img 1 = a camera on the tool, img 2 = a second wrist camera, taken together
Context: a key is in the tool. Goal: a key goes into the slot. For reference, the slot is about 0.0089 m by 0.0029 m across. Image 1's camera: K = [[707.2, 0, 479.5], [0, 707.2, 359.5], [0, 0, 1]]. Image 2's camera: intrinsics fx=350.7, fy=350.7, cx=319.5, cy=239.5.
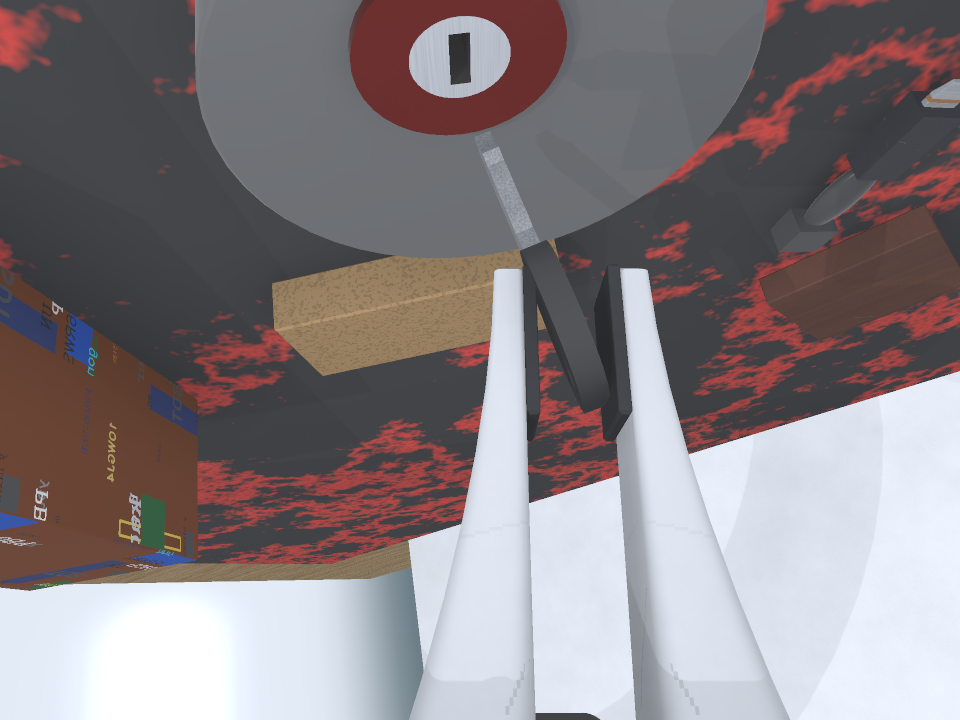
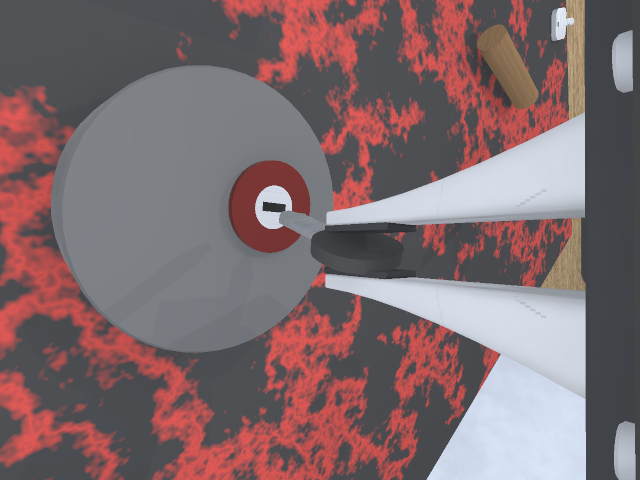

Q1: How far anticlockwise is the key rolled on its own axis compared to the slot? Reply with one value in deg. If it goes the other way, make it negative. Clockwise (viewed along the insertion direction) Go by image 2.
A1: 12
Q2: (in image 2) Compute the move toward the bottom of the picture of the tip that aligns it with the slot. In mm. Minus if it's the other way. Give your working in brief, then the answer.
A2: Tip at (285, 214), slot at (274, 207)
Gap along the axis ≈ 11.4 mm
Pushed straight in, it lands at (265, 211)
Its miss has a component of 5.1 px toward the bottom of the picture
Scale that way ≈ 3.1 px/mm
Offset = 5.1 / 3.1 = 1.6 mm
Final answer: -1.6
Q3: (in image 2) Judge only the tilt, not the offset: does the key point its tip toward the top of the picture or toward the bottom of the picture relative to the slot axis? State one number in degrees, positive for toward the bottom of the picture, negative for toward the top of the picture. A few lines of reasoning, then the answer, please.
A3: Tip at (285, 214)
30 mm back along its center line: (356, 248)
If it were straight, that would be at (359, 227)
The difference has a component of 21.6 px toward the bottom of the picture
At about 4.29 px/mm, that's 21.6 / 4.29 = 5.0 mm
Its back end leans asin(5.0 / 30) = 10° that way, so its tip points toward the top of the picture
Final answer: -10
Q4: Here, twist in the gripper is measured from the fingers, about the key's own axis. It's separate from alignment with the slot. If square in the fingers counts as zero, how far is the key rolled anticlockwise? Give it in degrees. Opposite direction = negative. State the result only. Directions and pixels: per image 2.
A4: 12
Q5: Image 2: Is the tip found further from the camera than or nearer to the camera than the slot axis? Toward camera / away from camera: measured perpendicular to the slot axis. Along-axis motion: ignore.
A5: nearer
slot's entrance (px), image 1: (459, 59)
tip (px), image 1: (483, 139)
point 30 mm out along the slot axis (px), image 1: (496, 242)
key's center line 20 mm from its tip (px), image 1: (535, 259)
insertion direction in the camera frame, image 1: [-0.16, -0.91, 0.39]
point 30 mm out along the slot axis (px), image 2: (337, 216)
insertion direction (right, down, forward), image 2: [-0.65, -0.15, 0.75]
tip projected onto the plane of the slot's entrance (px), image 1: (471, 76)
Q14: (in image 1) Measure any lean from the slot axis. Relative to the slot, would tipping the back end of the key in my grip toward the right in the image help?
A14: No
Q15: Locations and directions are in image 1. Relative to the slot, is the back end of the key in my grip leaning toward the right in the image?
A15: Yes
